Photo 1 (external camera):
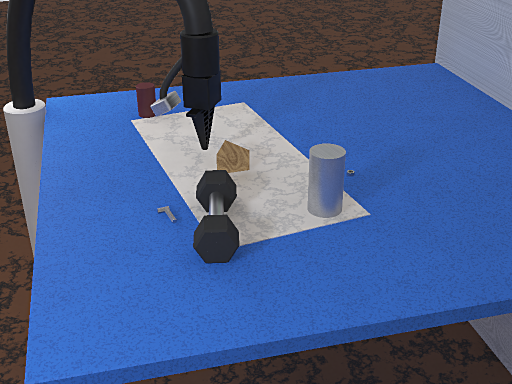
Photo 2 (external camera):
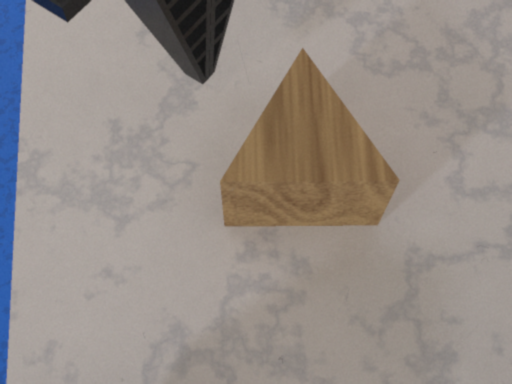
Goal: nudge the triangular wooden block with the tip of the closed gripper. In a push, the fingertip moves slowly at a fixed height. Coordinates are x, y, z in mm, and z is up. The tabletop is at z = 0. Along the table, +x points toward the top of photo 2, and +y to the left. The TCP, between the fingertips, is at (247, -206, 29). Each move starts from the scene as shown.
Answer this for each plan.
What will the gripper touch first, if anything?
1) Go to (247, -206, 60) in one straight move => Nothing
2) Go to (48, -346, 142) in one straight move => Nothing
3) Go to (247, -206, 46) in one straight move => Nothing
